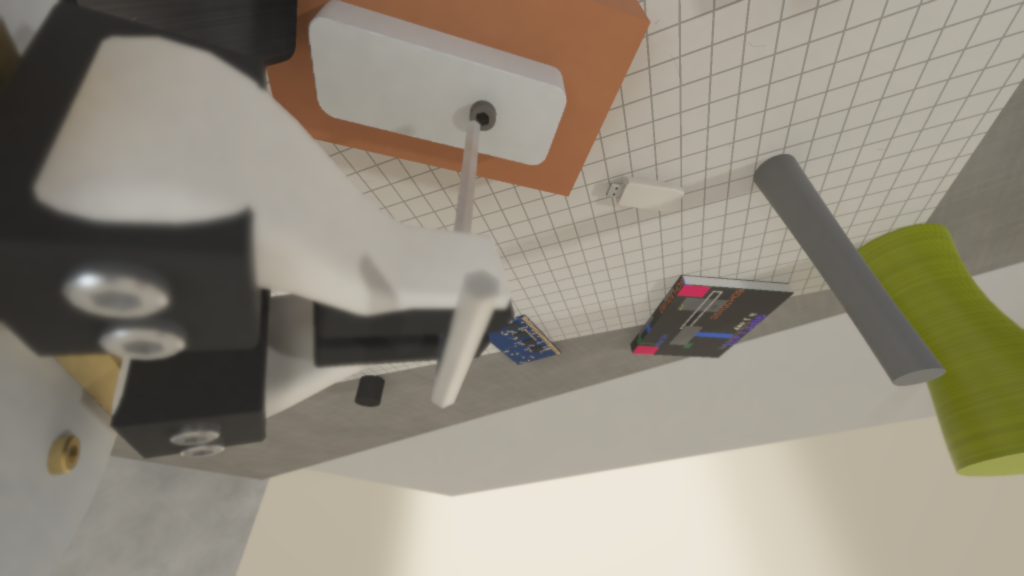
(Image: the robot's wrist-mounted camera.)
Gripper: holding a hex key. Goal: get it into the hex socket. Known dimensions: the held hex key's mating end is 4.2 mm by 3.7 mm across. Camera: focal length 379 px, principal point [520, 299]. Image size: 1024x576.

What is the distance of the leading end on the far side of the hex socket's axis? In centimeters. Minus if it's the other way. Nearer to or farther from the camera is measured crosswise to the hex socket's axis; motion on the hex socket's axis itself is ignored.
-0.2
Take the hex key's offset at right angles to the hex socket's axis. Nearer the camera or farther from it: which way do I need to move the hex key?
Farther from it.
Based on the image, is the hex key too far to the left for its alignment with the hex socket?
Yes
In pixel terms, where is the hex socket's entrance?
[482, 119]
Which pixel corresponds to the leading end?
[473, 126]
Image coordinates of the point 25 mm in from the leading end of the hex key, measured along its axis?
[468, 177]
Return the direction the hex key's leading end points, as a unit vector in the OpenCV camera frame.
[-0.02, -0.80, 0.60]
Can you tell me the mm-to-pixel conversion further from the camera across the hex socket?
3.1
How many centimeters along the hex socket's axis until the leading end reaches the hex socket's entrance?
0.9 cm
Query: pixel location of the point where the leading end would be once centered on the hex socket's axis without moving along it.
[481, 134]
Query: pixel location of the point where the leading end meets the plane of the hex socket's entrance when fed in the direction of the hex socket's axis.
[475, 111]
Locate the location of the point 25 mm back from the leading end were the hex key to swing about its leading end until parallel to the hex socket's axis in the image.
[468, 177]
